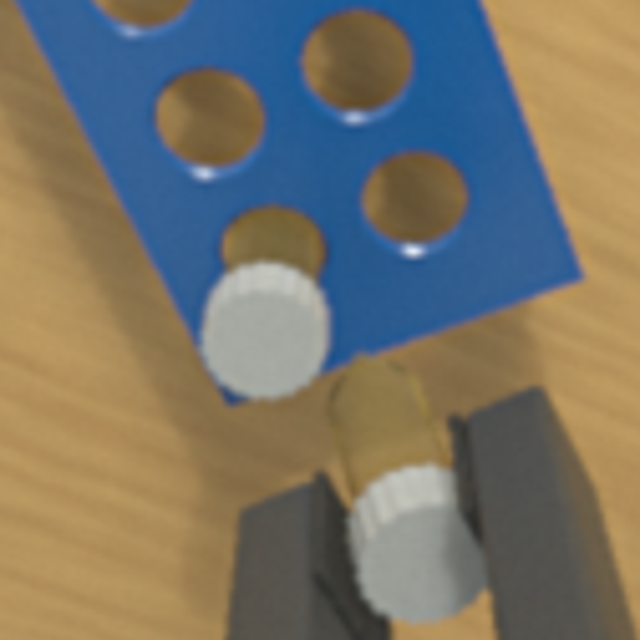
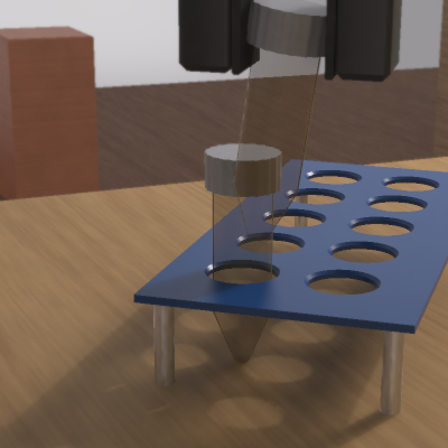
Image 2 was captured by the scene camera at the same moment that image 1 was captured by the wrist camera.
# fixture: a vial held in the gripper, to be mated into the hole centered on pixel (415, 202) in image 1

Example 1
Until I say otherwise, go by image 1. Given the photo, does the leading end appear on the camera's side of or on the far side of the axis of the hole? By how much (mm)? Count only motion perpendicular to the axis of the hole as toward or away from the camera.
far side, 22 mm

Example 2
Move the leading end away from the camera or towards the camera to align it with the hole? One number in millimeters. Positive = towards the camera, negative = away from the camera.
22

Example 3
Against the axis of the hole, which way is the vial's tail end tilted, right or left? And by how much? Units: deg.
right, 8.5°

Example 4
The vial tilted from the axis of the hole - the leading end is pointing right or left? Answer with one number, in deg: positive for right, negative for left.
-8.5

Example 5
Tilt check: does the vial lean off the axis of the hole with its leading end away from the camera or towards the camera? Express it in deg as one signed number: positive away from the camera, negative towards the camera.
1.2
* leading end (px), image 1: (361, 363)
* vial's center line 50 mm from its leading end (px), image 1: (421, 540)
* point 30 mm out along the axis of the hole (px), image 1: (425, 283)
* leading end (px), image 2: (257, 241)
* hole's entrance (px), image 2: (342, 281)
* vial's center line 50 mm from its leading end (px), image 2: (290, 29)
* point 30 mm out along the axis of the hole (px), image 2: (346, 164)
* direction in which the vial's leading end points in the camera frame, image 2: [-0.16, 0.91, 0.39]
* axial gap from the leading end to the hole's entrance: 14 mm
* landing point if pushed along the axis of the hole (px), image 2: (256, 297)
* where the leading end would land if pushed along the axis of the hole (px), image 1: (360, 322)

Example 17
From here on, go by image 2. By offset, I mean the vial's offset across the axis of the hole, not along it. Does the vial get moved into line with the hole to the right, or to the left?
right

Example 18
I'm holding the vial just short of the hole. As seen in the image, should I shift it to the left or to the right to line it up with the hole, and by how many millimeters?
To the right, 21 mm
